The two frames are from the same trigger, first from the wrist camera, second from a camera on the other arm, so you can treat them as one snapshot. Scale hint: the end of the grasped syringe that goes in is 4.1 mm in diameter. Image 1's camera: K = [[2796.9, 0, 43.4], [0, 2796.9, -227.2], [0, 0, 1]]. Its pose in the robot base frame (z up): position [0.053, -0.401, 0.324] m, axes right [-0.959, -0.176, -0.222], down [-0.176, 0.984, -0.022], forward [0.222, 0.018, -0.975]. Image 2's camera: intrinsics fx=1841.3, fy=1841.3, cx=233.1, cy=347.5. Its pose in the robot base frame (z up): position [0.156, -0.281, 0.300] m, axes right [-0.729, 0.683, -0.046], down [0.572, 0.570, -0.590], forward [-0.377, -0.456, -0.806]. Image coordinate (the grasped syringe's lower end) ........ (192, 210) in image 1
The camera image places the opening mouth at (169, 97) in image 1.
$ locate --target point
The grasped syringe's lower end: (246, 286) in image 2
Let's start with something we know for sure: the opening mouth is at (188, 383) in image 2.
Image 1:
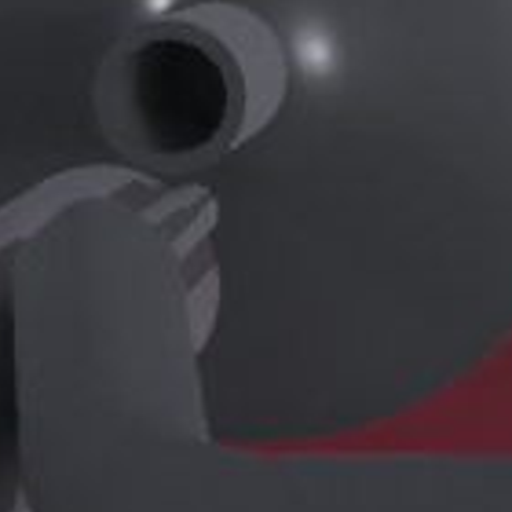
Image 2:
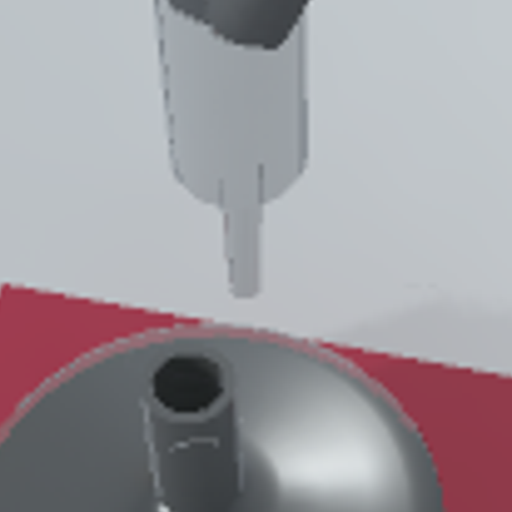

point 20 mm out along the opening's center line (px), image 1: (112, 126)
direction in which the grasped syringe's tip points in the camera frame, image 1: [0.27, -0.03, 0.96]
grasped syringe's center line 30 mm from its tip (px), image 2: (235, 101)
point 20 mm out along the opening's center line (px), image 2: (175, 272)
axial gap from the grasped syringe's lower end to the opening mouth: 16.9 mm
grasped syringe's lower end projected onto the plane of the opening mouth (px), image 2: (252, 378)
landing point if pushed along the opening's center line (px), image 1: (234, 178)
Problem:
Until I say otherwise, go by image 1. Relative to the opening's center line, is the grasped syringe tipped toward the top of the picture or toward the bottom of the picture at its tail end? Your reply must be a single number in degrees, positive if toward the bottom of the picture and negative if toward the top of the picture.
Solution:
3
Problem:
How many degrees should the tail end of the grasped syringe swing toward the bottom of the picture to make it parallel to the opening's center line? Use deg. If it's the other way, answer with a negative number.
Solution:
-3
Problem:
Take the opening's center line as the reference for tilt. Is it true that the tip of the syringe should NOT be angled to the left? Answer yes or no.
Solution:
no
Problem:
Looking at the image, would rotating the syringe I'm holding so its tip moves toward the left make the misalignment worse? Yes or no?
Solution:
No
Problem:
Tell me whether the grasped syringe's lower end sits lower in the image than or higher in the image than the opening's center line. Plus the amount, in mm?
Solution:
lower, 5.5 mm
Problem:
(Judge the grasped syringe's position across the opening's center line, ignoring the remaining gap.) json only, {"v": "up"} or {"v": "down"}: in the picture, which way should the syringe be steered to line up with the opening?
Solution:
{"v": "up"}
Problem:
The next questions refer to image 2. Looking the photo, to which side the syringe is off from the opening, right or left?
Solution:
Right
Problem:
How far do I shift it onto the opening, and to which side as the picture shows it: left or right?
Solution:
7.2 mm to the left
